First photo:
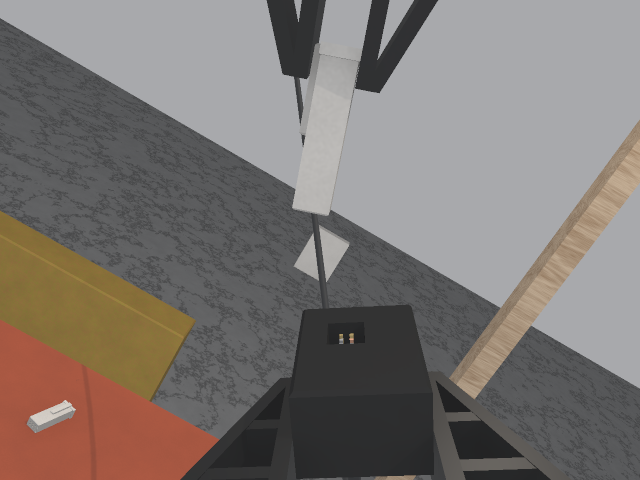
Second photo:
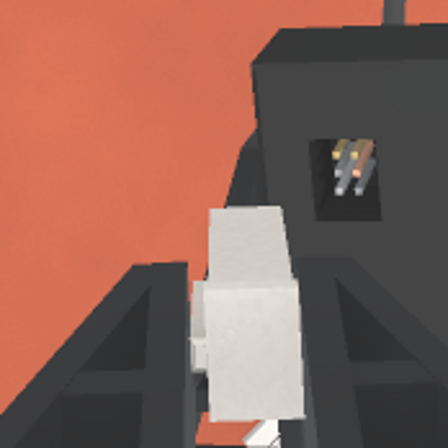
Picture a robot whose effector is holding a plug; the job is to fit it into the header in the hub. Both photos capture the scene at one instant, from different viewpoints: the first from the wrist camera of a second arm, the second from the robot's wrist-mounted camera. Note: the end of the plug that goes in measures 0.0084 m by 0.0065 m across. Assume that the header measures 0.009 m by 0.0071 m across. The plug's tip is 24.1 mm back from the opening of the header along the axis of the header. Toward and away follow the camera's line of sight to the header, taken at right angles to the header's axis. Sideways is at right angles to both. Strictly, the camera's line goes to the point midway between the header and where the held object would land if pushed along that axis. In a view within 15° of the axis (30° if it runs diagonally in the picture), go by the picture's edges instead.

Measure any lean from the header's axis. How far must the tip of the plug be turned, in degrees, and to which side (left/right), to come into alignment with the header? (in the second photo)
9 degrees, right

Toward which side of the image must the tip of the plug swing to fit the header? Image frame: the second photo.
Right

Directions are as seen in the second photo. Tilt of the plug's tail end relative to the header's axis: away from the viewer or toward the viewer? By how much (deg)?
13° toward

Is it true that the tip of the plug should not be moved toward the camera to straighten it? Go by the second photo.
No

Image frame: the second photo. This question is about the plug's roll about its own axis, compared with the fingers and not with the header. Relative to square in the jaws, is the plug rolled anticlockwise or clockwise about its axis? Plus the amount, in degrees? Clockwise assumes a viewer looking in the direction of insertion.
0°
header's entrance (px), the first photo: (345, 332)
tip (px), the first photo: (311, 209)
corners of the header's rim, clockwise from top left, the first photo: (328, 323), (363, 321), (365, 342), (326, 344)
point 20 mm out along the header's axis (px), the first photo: (339, 232)
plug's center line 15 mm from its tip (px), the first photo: (327, 127)
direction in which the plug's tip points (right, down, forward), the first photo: [-0.19, 0.96, 0.20]
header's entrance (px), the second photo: (345, 180)
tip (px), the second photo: (247, 251)
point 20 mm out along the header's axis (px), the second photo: (309, 252)
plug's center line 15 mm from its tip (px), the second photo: (250, 300)
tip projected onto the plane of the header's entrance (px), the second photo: (298, 166)
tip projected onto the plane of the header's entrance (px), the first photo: (320, 330)

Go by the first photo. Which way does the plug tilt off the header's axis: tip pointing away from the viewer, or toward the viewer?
toward

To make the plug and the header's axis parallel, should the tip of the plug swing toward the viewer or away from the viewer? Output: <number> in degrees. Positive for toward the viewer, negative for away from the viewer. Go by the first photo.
-5
